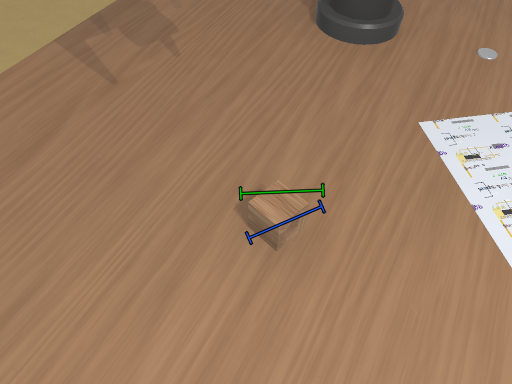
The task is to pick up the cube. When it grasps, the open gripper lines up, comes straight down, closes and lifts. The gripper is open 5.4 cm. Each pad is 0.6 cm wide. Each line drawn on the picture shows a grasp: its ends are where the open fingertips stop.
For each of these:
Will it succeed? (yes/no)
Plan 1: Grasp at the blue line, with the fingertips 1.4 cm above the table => yes
